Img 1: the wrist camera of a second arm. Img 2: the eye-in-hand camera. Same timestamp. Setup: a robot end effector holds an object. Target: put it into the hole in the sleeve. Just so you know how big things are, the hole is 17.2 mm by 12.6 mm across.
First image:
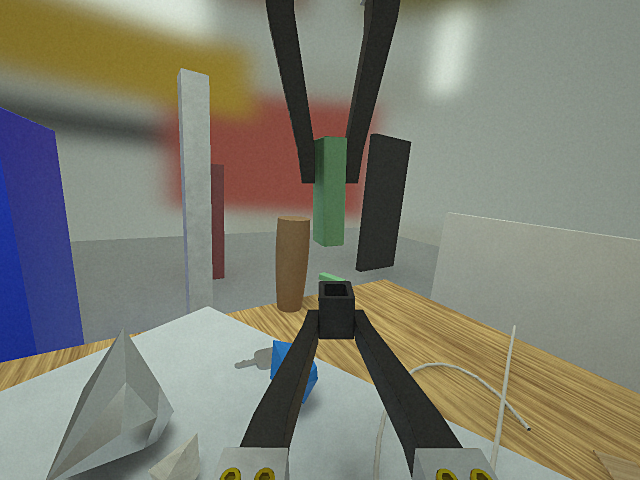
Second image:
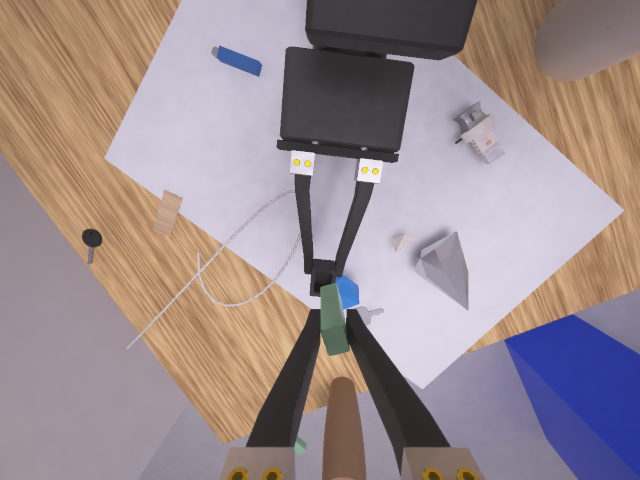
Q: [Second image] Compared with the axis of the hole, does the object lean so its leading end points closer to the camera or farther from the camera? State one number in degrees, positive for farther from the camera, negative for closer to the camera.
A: 1
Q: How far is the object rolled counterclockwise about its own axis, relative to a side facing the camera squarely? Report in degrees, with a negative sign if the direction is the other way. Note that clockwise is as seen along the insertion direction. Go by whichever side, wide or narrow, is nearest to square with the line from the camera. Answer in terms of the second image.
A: 10
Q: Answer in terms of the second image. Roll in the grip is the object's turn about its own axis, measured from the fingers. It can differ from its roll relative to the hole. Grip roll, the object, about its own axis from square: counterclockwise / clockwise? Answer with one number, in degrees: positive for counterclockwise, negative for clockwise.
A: 16
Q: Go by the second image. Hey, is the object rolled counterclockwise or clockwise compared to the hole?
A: Counterclockwise
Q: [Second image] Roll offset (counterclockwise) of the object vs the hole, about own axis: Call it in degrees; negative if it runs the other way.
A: 22
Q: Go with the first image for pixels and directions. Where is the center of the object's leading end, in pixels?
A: [327, 242]
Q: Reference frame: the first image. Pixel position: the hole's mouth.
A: [335, 288]
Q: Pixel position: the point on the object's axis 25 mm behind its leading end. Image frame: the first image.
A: [328, 193]
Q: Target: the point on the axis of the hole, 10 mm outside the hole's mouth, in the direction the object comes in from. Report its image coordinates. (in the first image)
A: [335, 271]
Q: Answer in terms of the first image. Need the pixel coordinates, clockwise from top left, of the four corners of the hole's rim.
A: [324, 282], [345, 282], [348, 295], [324, 295]
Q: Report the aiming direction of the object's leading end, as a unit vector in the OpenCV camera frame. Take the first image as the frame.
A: [-0.01, 0.97, 0.24]
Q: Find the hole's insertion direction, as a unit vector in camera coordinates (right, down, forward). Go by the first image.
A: [0.00, 0.97, 0.23]
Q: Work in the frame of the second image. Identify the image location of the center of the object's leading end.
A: [331, 295]
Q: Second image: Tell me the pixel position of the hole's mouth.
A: [323, 283]
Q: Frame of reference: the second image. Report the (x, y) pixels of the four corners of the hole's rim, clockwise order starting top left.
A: [316, 272], [332, 274], [329, 294], [313, 292]
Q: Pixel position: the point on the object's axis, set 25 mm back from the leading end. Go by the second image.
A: [333, 314]
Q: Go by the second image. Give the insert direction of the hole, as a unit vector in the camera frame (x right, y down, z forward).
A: [-0.01, -0.25, 0.97]
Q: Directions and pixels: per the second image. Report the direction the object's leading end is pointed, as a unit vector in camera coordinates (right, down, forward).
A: [0.00, -0.24, 0.97]
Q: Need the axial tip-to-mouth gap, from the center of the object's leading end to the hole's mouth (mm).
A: 27.8
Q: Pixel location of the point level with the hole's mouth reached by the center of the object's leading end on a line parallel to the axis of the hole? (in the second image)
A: [329, 279]
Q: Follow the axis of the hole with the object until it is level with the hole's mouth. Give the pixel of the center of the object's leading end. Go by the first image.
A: [327, 292]
